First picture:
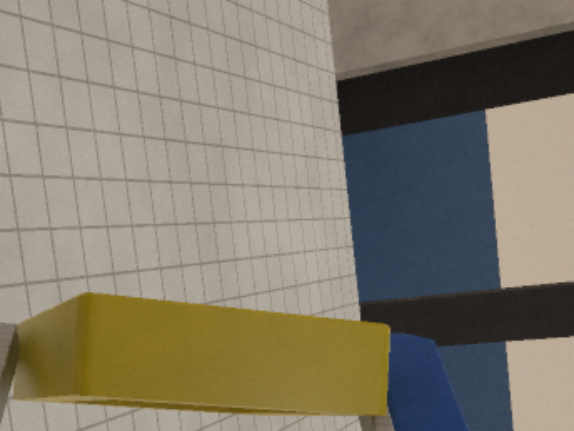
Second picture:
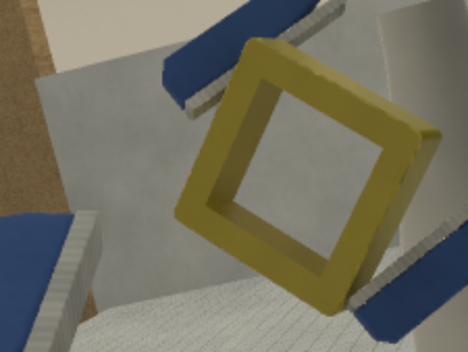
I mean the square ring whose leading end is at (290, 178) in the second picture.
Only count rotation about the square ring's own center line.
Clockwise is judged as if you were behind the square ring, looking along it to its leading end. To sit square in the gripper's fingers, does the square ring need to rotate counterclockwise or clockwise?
Counterclockwise
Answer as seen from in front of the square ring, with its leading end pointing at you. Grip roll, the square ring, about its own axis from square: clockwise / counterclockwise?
Counterclockwise
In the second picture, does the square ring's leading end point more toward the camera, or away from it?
Toward
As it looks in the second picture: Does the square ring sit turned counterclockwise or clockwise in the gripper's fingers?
Counterclockwise
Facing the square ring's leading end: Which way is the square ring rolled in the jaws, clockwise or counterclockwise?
Counterclockwise
